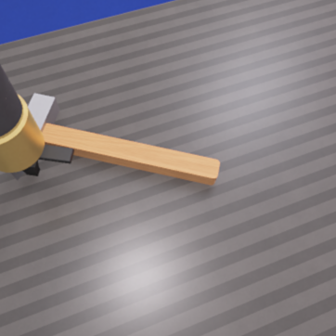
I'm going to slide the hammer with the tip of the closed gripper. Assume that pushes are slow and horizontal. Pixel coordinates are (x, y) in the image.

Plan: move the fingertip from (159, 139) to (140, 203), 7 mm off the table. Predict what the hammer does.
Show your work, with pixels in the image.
In the image, it goes mostly down.
The center of mass is at (45, 132).
The push's line passes right of the center of mass.
Pushing down, right of the center of mass, turns it clockwise.
Answer: It slides, and turns clockwise by about 30° (seen from above).
